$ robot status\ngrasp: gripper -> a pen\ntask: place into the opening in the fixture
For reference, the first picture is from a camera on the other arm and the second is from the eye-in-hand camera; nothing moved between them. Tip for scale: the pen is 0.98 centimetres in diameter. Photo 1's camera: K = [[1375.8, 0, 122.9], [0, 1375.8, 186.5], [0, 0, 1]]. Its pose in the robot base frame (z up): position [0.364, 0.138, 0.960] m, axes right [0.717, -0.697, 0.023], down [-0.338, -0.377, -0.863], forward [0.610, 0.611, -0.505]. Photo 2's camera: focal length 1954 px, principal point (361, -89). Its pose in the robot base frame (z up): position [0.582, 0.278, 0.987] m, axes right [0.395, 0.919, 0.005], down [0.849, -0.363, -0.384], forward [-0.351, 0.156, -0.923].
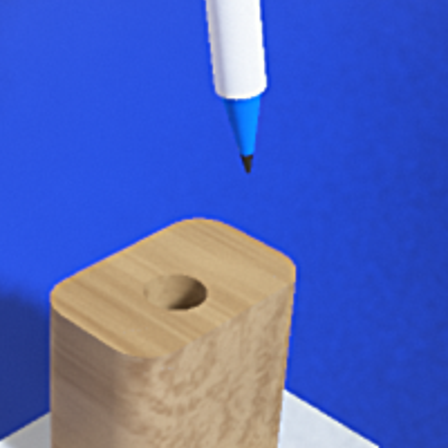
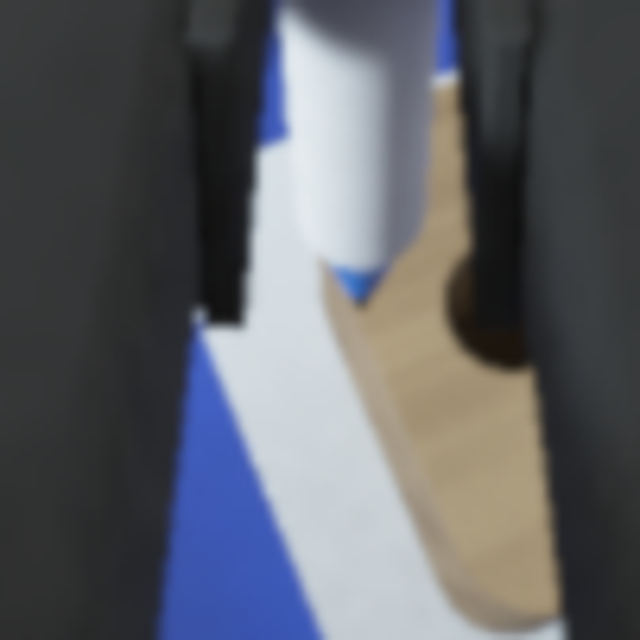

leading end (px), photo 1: (248, 172)
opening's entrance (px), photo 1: (175, 291)
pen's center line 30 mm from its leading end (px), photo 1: (235, 41)
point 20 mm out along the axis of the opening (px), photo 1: (179, 215)
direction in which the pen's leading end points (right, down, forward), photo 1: [0.13, 0.82, 0.55]
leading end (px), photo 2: (361, 304)
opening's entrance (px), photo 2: (511, 303)
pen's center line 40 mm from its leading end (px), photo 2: (361, 88)
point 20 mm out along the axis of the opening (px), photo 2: (527, 261)
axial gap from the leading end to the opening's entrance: 38.0 mm
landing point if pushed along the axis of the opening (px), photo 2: (359, 377)
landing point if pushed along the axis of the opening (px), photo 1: (236, 324)

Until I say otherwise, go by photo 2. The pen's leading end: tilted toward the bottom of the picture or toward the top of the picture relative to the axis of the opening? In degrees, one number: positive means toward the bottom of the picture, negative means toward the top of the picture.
9

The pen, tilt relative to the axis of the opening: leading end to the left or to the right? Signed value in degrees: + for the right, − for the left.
0

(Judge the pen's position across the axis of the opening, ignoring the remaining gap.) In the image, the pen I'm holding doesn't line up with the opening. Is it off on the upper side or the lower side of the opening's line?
lower

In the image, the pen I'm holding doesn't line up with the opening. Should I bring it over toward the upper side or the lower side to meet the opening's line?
upper

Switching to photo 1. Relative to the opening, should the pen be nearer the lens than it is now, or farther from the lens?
Farther

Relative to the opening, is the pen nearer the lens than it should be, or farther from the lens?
Nearer
